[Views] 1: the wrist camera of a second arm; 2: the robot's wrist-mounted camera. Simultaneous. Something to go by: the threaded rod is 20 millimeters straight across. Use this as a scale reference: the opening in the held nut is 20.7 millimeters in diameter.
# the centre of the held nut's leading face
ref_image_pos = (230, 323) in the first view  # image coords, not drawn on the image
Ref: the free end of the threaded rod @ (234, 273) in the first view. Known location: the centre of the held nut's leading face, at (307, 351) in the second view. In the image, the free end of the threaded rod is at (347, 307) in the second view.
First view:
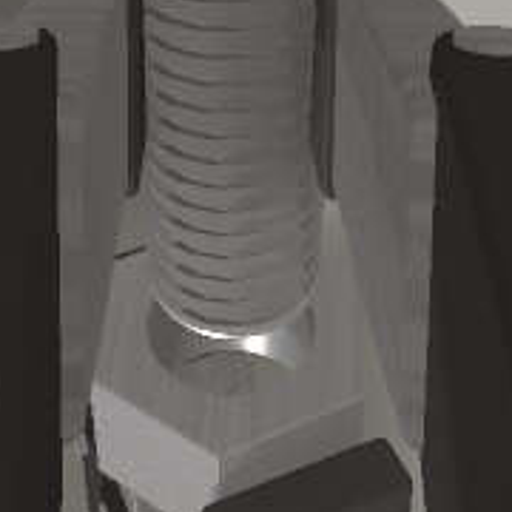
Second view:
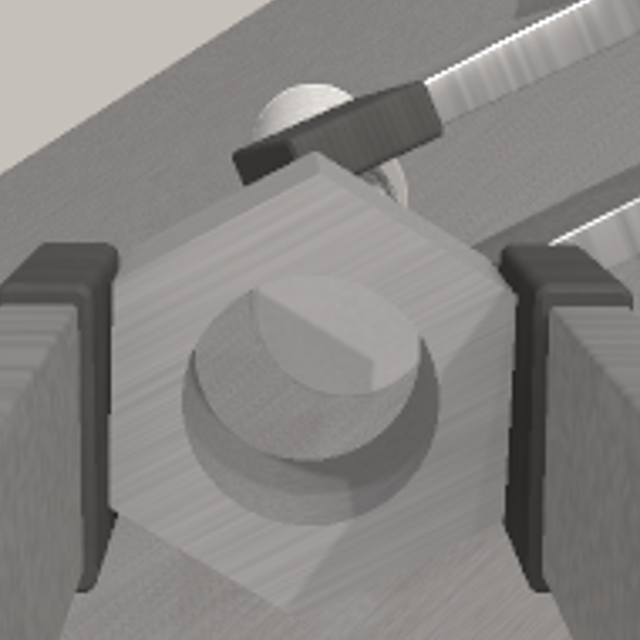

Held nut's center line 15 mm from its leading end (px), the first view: (232, 404)
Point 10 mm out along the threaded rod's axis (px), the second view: (352, 330)
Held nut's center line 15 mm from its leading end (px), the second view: (310, 395)
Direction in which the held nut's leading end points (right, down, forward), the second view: [0.00, -0.14, 0.99]
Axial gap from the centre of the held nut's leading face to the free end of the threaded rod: 13.3 mm
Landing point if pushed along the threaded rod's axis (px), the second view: (305, 319)
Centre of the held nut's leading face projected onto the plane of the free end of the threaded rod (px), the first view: (228, 245)
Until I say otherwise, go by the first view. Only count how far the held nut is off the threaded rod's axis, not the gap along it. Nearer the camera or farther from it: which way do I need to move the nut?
Nearer the camera.
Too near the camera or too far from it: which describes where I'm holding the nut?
Too far from it.
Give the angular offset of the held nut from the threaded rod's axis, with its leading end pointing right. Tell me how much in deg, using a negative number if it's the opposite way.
0
